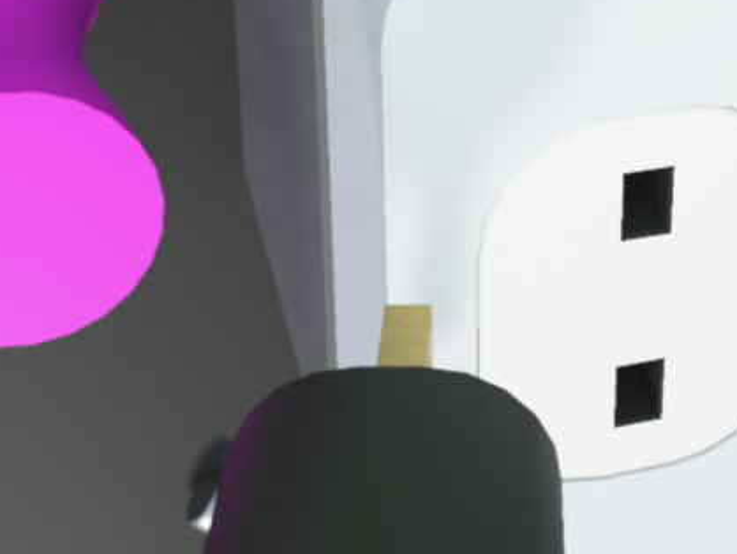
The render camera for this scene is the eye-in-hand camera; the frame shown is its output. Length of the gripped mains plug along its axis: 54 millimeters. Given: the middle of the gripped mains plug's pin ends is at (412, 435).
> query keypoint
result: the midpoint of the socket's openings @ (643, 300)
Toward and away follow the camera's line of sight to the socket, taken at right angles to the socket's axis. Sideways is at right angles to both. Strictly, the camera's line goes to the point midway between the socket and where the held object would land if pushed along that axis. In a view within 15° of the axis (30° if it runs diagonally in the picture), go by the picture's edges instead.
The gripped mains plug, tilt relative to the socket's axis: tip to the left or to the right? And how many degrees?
right, 15.5 degrees
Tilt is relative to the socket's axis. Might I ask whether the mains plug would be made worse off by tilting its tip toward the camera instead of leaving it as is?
No
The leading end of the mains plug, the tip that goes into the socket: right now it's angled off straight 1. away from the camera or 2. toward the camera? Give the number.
1
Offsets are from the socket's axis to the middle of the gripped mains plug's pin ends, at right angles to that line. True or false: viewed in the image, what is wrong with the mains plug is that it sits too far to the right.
False
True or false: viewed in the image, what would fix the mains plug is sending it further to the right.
True
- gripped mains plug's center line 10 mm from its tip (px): (404, 515)
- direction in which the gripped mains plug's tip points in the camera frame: [0.00, -0.36, 0.93]
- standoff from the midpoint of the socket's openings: 10.1 mm
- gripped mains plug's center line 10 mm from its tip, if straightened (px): (440, 512)
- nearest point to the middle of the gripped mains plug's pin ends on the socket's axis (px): (682, 362)
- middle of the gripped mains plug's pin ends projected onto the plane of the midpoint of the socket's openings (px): (387, 367)
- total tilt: 16.9 degrees
